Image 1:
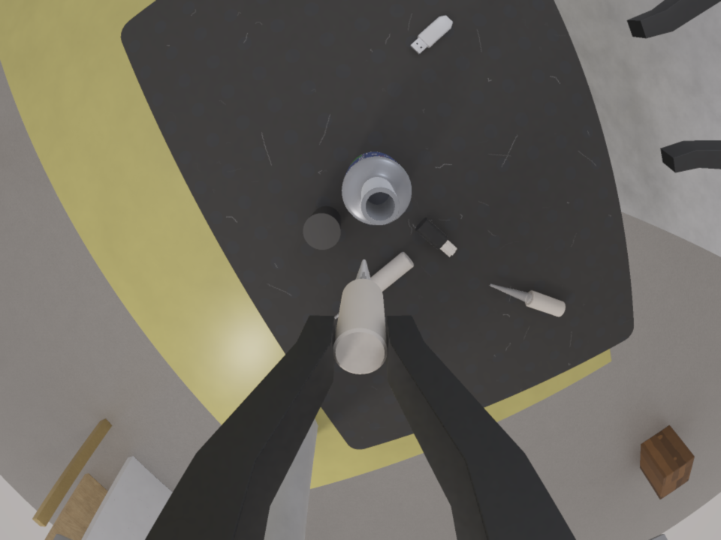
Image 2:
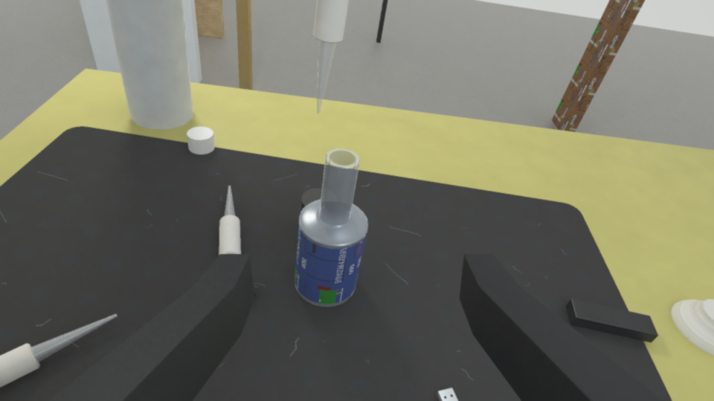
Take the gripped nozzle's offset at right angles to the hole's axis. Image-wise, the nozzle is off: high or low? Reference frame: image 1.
Low

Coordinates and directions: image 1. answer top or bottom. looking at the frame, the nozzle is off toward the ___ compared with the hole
bottom

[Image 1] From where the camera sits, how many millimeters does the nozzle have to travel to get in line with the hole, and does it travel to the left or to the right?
10.1 mm, to the right

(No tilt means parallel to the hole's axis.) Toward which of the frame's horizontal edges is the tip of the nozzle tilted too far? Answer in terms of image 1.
Toward the bottom edge
